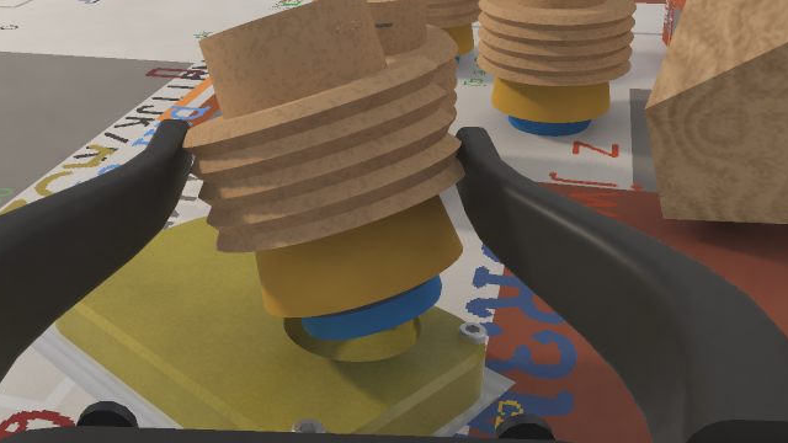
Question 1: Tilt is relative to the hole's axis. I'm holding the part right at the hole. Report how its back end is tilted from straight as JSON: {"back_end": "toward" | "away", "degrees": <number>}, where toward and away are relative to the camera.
{"back_end": "away", "degrees": 12}

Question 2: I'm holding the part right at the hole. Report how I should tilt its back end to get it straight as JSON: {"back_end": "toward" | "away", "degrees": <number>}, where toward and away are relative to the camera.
{"back_end": "toward", "degrees": 12}

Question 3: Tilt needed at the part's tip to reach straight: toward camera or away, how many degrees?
Away, 12°

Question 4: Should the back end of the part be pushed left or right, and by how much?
Right, 20°

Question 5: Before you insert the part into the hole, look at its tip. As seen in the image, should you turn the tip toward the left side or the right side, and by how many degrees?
The left side, 20 degrees

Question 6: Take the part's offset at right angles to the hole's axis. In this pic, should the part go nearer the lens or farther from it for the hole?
Farther

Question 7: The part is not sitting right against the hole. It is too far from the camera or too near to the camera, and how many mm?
Too near to the camera, by 8.1 mm.

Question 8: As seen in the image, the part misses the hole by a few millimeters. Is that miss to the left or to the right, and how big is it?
To the right, 4.2 mm
